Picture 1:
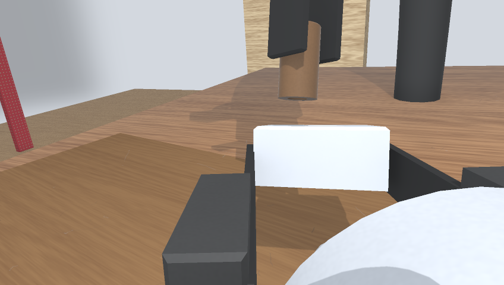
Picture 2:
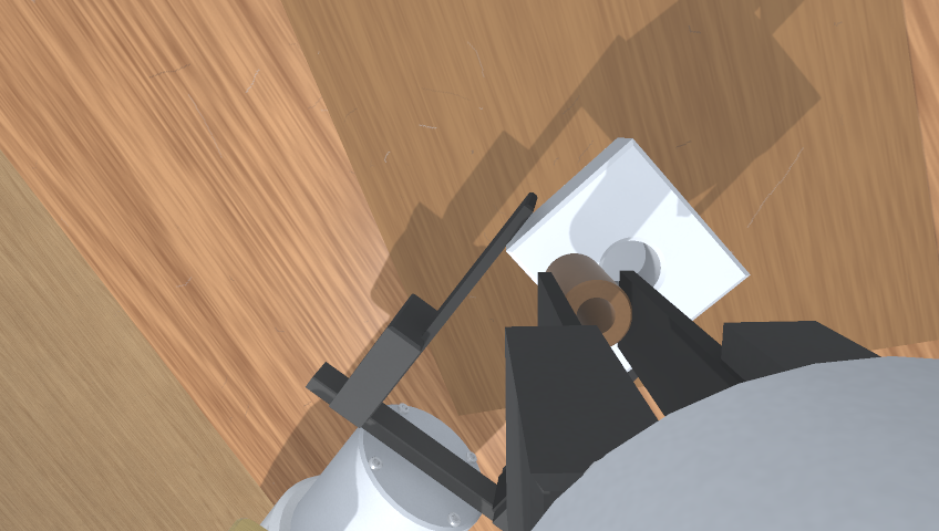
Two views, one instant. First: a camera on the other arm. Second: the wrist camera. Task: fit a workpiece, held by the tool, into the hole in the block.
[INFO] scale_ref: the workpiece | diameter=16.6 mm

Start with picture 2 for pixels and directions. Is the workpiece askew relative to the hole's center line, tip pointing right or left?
left
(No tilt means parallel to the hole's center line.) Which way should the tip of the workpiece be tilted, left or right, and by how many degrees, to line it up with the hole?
Right, 3 degrees
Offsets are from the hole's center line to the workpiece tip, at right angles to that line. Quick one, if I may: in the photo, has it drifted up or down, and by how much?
Down, 1.2 mm
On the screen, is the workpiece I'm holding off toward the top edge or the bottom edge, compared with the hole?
bottom
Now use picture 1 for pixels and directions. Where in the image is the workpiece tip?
(297, 98)
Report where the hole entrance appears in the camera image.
(323, 125)
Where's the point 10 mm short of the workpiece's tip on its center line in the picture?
(298, 74)
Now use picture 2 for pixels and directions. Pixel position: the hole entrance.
(632, 270)
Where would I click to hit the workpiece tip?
(573, 283)
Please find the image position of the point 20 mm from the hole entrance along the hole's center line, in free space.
(648, 287)
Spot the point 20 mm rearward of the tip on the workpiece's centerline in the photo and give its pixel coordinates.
(587, 303)
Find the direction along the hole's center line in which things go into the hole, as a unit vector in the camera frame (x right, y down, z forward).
[0.06, -0.22, 0.97]
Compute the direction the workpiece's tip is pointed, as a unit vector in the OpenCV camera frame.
[0.00, -0.22, 0.98]
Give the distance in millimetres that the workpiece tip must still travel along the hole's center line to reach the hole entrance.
11.5 mm
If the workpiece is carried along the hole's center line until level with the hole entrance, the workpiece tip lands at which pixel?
(569, 273)
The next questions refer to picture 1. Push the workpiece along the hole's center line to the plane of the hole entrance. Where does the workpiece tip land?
(297, 126)
